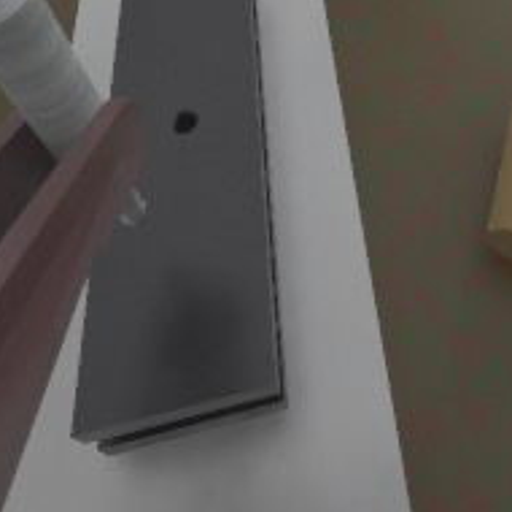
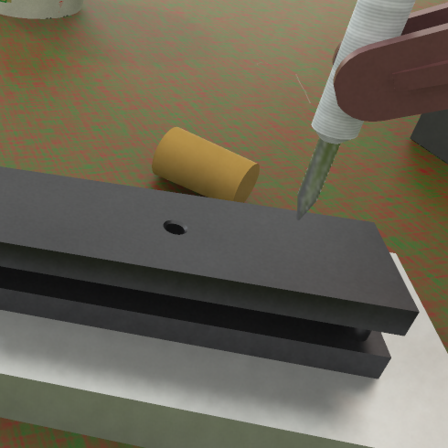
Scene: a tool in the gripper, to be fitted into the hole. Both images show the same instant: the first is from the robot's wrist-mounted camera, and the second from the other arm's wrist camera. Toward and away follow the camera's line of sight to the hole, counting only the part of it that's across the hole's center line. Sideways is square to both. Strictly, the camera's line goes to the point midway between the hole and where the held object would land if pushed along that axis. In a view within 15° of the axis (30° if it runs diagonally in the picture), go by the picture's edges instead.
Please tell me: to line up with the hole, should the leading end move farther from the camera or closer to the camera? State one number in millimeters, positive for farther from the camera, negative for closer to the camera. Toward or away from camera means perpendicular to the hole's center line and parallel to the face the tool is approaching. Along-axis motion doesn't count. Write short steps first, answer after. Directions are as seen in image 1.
Image 1: leading end at (142,226), hole at (184,121)
Image 2: leading end at (298,219), hole at (175,227)
Let g be the gap along the axis, d the offset away from image 1's camera, and s the offset to the right in image 1
s ≈ -13.2 mm
In image 1 it looks -11.3 mm out along the axis: 0.52 g + 0.85 d + 0.08 s = -11.3
In image 2 it looks 7.3 mm out along the axis: 0.82 g - 0.33 d + 0.46 s = 7.3
Solving: g = 9.2 mm, d = -17.7 mm
Answer: 17.7
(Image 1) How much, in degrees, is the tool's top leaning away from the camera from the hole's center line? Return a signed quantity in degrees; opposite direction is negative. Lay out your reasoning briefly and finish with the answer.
If it were straight, the tool would be seen about 26° from end-on
It's seen about 26° from end-on
Its top leans 26 - 26 = 0°
Answer: 0
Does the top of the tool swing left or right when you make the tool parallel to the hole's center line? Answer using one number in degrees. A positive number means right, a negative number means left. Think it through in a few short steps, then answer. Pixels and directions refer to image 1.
Leading end at (142,226)
50 mm back along its center line: (24,47)
If it were straight, that would be at (24,47)
The difference has a component of 0.0 px left
At about 11.06 px/mm, that's 0.0 / 11.06 = 0.0 mm
Its top leans asin(0.0 / 50) = 0° that way
Answer: 0
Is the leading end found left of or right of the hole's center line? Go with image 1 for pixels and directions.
Left
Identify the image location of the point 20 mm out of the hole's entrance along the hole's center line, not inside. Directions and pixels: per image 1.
(160,64)
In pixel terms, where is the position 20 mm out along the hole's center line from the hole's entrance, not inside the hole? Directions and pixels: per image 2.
(196,145)
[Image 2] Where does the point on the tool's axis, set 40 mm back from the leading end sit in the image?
(380,15)
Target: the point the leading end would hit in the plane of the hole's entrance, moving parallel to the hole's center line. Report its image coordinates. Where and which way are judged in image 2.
(283,256)
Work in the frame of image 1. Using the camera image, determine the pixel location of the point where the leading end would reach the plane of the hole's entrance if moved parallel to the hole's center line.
(156,247)
